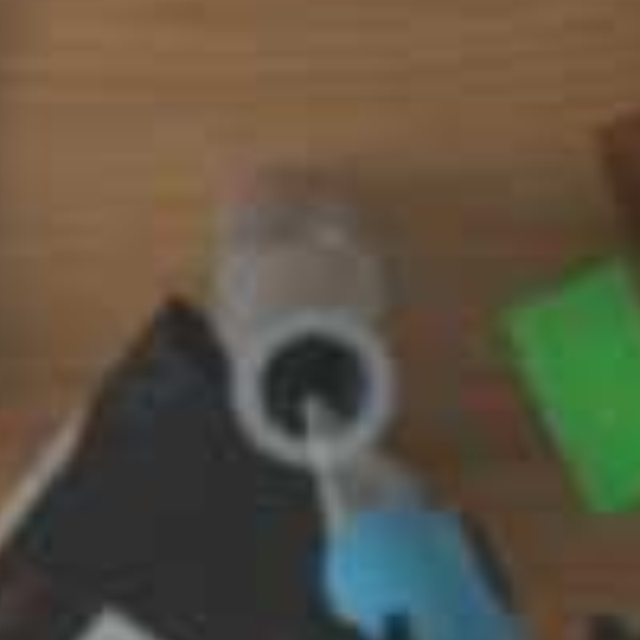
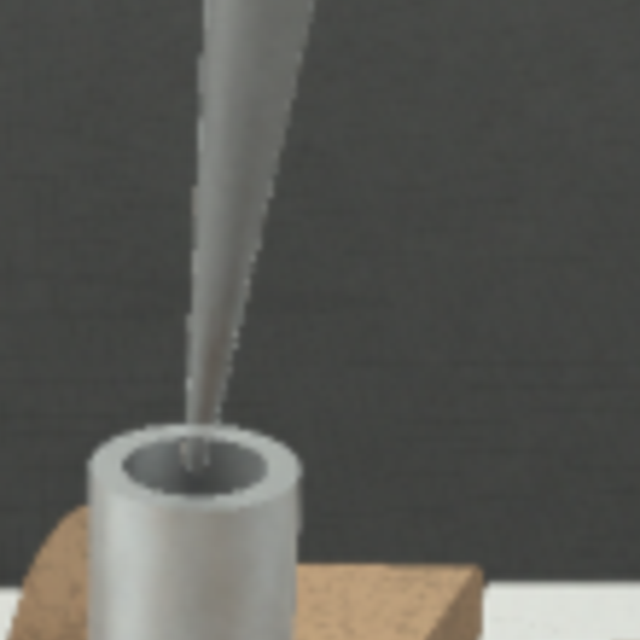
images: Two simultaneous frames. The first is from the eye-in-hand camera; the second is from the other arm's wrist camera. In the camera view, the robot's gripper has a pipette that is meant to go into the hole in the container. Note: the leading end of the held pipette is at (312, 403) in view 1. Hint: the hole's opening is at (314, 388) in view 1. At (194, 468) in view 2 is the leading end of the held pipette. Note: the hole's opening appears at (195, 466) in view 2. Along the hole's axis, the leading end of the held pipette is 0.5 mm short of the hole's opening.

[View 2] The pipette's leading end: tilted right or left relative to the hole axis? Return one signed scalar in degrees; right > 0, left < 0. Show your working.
Leading end at (194, 468)
30 mm back along its center line: (244, 108)
If it were straight, that would be at (200, 96)
The difference has a component of 43.6 px right
At about 13.64 px/mm, that's 43.6 / 13.64 = 3.2 mm
Its back end leans asin(3.2 / 30) = 6° that way, so its leading end points left
Final answer: -6
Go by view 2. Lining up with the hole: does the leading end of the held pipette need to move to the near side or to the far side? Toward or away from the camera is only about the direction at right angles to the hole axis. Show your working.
View 2: leading end at (194, 468), hole at (195, 466)
View 1: leading end at (312, 403), hole at (314, 388)
Let g be the gap along the axis, d the offset away from view 2's camera, and s the offset to the right in view 2
s ≈ -0.1 mm
In view 2 it looks -0.2 mm out along the axis: 0.91 g + 0.41 d = -0.2
In view 1 it looks 1.5 mm out along the axis: 0.21 g - 0.94 d + 0.28 s = 1.5
Solving: g = 0.5 mm, d = -1.5 mm
Final answer: far side
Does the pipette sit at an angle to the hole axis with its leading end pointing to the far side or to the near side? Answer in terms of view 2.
far side
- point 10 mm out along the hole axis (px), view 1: (318, 409)
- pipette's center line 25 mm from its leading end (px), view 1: (351, 481)
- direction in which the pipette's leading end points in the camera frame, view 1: [-0.11, -0.34, 0.94]
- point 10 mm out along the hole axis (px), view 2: (197, 348)
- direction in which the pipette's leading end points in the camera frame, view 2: [-0.15, 0.85, 0.51]
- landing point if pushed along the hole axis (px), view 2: (194, 473)
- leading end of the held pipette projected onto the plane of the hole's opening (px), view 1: (312, 402)
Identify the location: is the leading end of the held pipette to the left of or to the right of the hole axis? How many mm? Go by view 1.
0.2 mm left
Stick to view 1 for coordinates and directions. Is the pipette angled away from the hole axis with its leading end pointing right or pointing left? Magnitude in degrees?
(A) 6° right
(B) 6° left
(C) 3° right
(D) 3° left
B
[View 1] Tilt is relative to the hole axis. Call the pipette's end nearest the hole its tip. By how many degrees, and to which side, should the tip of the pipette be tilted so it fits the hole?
6° to the right
